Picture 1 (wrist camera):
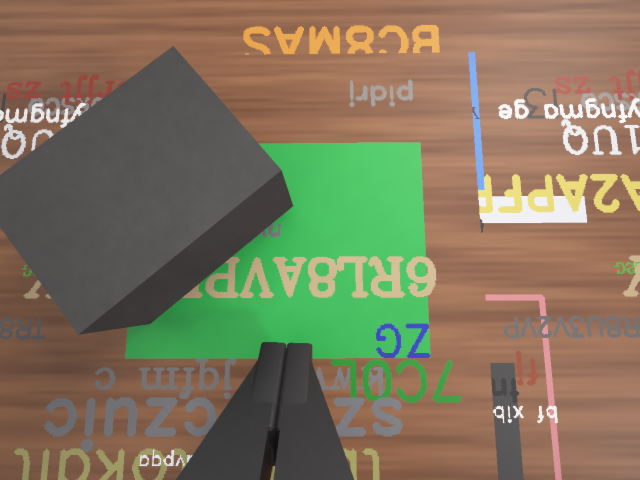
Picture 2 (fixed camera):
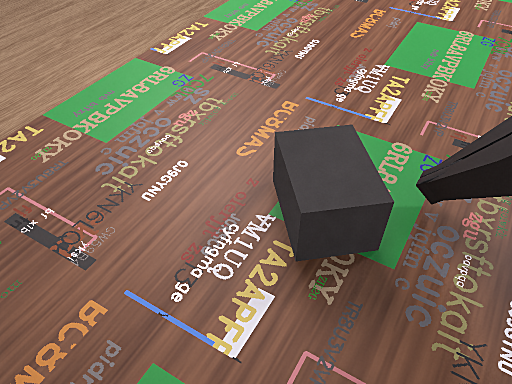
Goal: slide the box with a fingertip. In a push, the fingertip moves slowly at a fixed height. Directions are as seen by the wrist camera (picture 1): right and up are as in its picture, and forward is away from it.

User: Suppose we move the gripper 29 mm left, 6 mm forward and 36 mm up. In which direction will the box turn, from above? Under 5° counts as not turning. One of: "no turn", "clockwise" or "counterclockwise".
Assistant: no turn

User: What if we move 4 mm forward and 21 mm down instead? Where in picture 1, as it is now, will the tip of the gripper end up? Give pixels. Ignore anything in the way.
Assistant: (288, 425)
